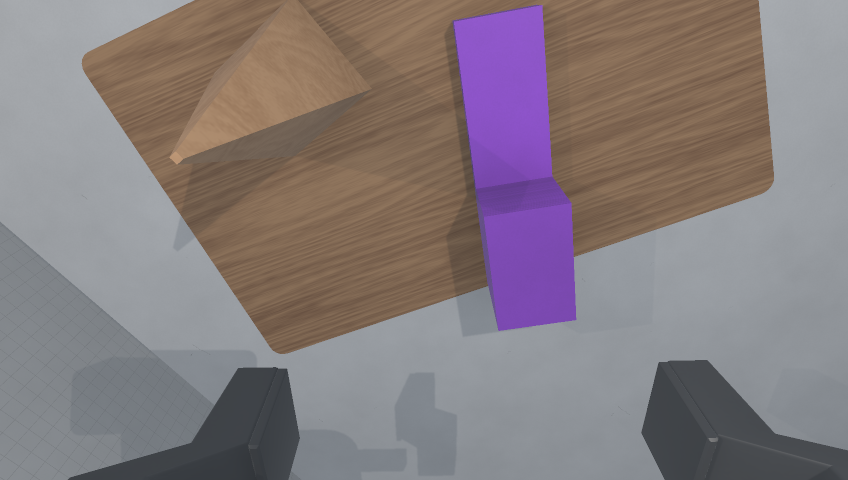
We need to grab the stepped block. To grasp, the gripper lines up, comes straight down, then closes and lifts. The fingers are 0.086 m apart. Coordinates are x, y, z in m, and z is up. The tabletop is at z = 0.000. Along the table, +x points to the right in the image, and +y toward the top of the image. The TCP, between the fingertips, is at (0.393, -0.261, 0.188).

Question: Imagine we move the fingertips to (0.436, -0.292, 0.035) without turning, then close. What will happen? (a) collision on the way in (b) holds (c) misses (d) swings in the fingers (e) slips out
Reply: b
